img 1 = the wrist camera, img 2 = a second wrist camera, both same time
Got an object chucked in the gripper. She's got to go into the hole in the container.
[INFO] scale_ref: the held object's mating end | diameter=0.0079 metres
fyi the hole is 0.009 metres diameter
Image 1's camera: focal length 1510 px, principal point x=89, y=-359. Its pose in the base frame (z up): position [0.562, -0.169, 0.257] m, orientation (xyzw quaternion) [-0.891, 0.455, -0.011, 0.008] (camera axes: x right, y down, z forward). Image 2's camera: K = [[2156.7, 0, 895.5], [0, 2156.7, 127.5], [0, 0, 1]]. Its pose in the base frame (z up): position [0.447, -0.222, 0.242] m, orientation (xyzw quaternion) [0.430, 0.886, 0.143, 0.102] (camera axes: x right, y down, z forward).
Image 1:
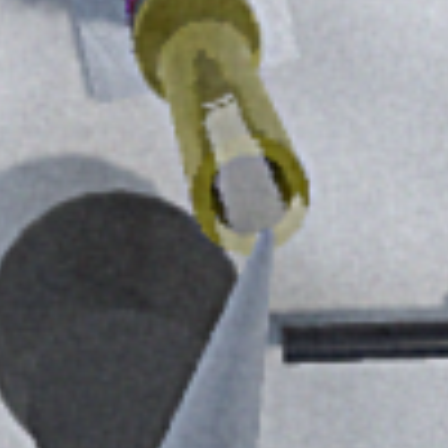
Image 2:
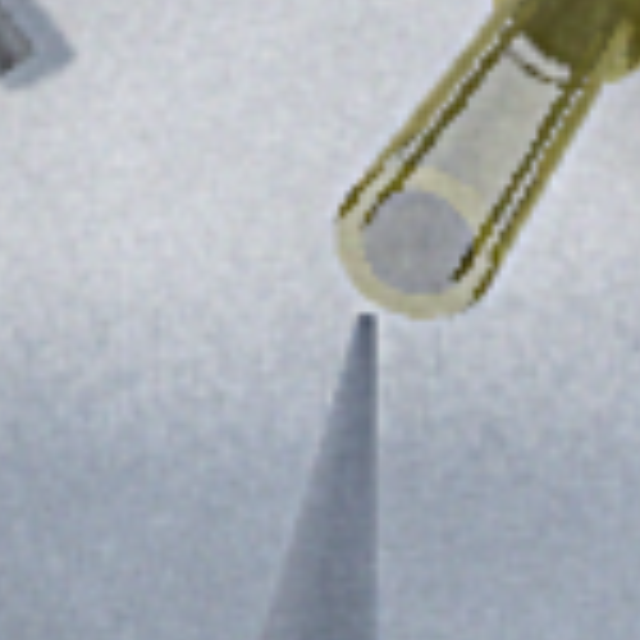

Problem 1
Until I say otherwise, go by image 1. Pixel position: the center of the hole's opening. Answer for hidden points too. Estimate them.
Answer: x=250, y=194
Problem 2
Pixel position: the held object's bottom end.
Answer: x=267, y=236
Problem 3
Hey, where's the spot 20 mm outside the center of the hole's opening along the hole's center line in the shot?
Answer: x=275, y=265
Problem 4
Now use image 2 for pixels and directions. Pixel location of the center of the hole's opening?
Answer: x=417, y=243
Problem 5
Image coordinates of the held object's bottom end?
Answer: x=366, y=323
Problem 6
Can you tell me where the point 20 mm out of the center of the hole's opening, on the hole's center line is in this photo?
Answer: x=341, y=356
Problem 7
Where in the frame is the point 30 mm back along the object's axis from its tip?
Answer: x=335, y=541
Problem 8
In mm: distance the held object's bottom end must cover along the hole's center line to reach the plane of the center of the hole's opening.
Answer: 13.7 mm
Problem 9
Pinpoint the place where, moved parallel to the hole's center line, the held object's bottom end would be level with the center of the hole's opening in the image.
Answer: x=416, y=248
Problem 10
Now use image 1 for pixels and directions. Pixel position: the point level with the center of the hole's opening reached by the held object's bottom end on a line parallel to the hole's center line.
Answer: x=250, y=190
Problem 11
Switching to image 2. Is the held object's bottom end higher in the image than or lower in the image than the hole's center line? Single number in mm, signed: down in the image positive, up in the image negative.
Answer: 0.4
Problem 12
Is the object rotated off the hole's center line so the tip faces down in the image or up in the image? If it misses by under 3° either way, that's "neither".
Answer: neither
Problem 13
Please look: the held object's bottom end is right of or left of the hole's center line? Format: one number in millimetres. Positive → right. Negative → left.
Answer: -0.1
